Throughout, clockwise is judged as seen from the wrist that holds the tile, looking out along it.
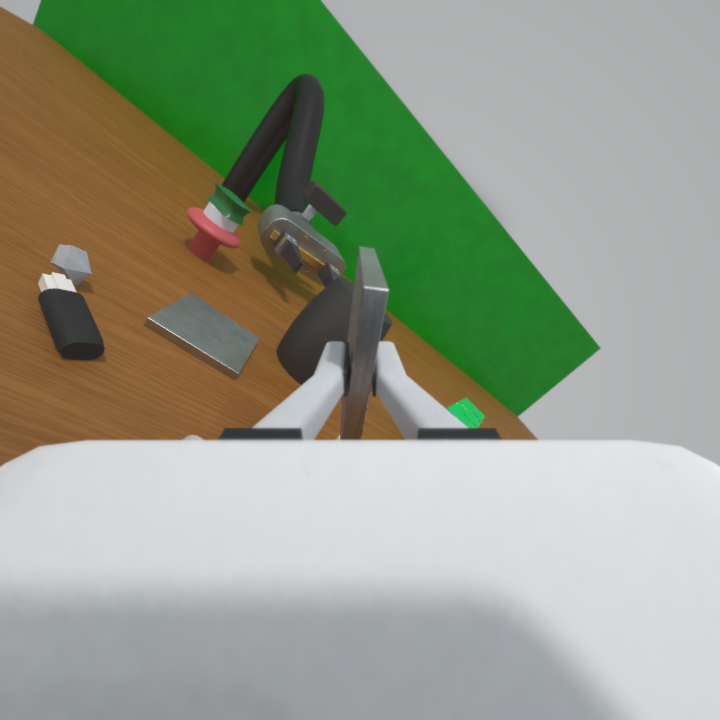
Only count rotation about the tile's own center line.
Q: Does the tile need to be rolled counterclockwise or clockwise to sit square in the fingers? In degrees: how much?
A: Counterclockwise, 8 deg
